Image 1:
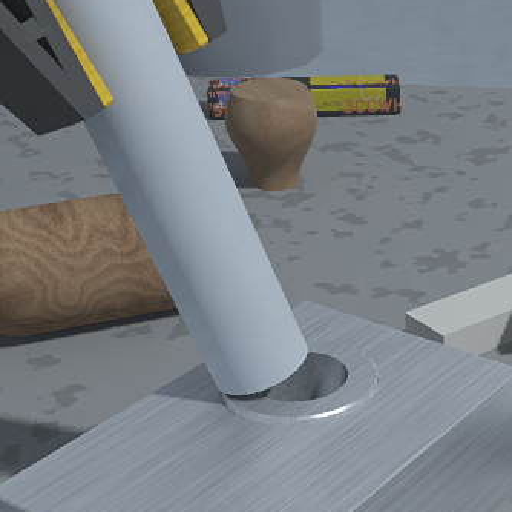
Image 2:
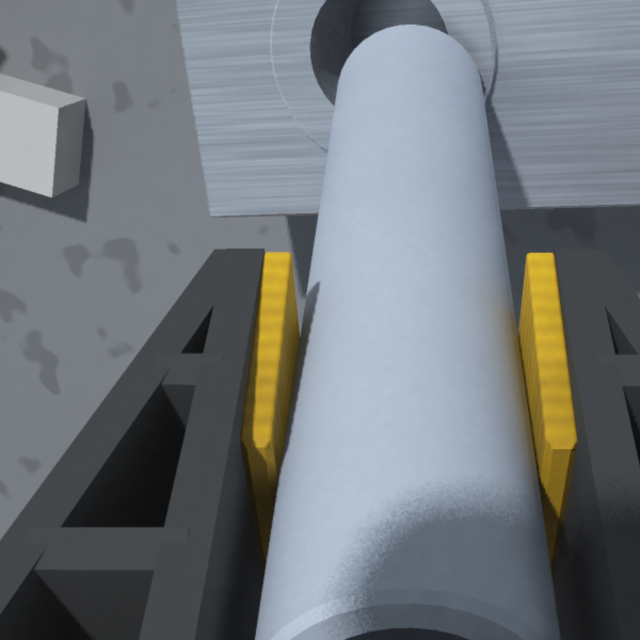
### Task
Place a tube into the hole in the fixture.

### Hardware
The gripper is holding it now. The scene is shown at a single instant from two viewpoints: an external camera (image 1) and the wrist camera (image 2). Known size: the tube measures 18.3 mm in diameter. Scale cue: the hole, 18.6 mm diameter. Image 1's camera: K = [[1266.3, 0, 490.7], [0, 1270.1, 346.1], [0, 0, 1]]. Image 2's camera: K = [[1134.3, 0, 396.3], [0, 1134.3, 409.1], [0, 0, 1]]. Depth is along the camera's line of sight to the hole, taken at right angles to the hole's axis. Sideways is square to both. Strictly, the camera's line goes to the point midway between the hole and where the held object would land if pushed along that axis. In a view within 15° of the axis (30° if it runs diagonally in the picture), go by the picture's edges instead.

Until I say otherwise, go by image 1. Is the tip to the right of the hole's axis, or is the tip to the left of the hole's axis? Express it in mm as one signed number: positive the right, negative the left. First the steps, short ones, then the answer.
Tip at [261, 364], hole at [299, 376]
Gap along the axis ≈ 2.9 mm
Pushed straight in, it lands at [262, 377]
Its miss has a component of 36.5 px to the left
Scale that way ≈ 5.35 px/mm
Offset = 36.5 / 5.35 = 6.8 mm
=> -6.8

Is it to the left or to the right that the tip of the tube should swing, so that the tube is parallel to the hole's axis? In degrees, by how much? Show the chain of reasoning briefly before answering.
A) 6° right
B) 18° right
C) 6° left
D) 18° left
Tip at [261, 364]
50 mm back along its center line: [148, 126]
If it were straight, that would be at [239, 106]
The difference has a component of 92.2 px to the left
At about 6.09 px/mm, that's 92.2 / 6.09 = 15.1 mm
Its rear end leans asin(15.1 / 50) = 18° that way, so its tip points to the right
=> D

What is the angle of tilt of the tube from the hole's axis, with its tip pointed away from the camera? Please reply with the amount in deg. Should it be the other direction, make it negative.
1
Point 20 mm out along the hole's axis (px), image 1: [292, 280]
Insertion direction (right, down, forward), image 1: [-0.01, 0.87, 0.49]
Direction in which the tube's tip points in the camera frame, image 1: [0.28, 0.80, 0.53]
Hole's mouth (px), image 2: [379, 53]
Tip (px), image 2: [409, 97]
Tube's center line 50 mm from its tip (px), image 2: [409, 298]
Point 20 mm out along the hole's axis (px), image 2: [331, 77]
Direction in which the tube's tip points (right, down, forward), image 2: [0.01, -0.58, 0.81]
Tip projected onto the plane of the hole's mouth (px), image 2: [415, 94]

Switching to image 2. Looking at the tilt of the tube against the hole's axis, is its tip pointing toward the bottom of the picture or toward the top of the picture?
Up

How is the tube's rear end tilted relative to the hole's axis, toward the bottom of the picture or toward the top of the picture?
Down
